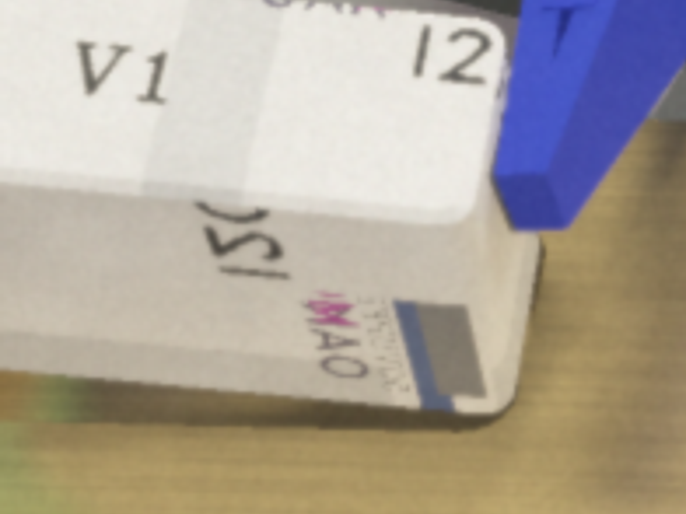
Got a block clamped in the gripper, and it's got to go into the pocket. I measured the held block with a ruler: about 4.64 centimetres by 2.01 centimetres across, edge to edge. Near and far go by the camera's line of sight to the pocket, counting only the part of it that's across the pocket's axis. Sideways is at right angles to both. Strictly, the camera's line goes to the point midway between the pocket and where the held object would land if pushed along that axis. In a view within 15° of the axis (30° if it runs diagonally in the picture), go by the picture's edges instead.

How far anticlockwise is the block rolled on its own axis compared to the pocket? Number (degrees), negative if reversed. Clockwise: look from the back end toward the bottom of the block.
0

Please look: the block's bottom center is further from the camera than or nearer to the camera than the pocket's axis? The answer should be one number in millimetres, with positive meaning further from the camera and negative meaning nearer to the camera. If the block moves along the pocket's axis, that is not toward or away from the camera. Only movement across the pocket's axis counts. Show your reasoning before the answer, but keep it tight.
Bottom at (255, 298), pocket at (245, 317)
Gap along the axis ≈ 3.3 mm
Pushed straight in, it lands at (266, 324)
Its miss has a component of 14.7 px nearer to the camera
Scale that way ≈ 8.57 px/mm
Offset = 14.7 / 8.57 = 1.7 mm
Answer: -1.7

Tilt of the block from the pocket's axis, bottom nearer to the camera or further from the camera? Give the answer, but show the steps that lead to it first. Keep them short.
If it were straight, the block would be seen about 46° from end-on
It's seen about 39° from end-on
Its back end leans 46 - 39 = 7° nearer to the camera, so its bottom points further from the camera
Answer: further

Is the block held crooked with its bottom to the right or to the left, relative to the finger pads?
left
